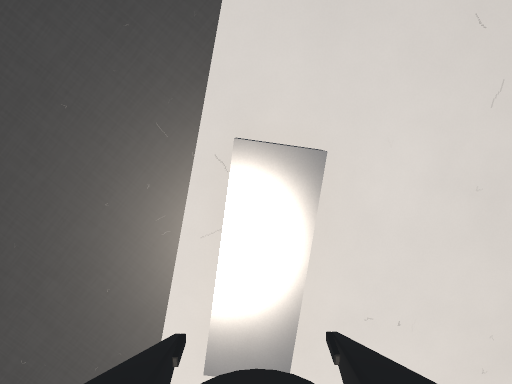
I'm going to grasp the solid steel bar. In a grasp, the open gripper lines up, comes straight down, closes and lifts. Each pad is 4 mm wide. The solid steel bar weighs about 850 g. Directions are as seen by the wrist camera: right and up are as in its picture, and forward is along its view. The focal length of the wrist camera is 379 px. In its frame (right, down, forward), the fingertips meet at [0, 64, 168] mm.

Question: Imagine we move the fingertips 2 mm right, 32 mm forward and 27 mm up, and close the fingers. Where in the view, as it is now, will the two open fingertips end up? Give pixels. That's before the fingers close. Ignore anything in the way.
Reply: [201, 262] and [318, 261]

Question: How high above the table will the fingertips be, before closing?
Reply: 8 mm

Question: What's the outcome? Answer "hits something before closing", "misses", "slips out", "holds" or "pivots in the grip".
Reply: holds
